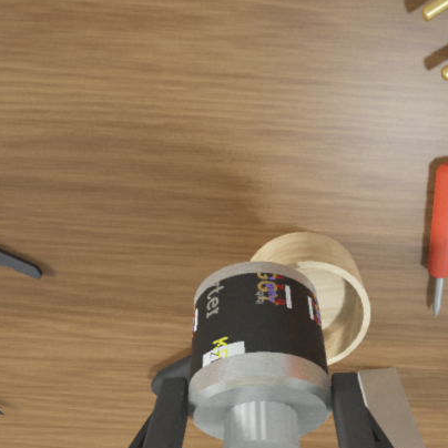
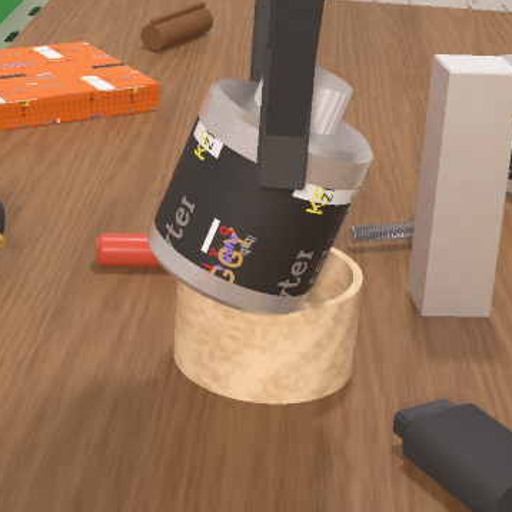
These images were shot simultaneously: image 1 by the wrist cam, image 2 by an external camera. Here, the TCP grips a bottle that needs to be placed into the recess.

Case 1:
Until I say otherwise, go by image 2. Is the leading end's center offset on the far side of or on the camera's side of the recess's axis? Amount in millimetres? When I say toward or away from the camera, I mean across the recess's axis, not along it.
20 mm to the camera's side
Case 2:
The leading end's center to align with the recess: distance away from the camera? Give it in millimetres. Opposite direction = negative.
20
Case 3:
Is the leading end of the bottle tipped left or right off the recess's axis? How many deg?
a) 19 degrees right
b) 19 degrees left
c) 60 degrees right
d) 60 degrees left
b
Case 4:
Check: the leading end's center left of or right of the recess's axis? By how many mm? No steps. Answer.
13 mm left
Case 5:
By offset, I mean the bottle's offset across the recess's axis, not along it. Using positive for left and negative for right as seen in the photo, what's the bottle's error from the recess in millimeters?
+13 mm
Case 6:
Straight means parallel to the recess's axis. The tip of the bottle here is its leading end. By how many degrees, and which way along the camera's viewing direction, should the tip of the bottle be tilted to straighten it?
3° away from the camera
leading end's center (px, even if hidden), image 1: (256, 300)
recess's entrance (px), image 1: (305, 319)
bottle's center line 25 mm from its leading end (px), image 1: (258, 355)
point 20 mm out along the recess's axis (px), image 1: (309, 349)
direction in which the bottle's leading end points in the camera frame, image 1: [-0.04, -0.81, 0.59]
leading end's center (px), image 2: (224, 272)
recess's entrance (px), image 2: (270, 268)
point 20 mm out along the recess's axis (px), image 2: (275, 204)
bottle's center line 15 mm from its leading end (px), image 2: (245, 224)
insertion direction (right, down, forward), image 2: [-0.05, 0.96, 0.29]
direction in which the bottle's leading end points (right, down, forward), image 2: [-0.37, 0.89, 0.25]
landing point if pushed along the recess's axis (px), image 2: (222, 296)
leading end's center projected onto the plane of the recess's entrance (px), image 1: (256, 291)
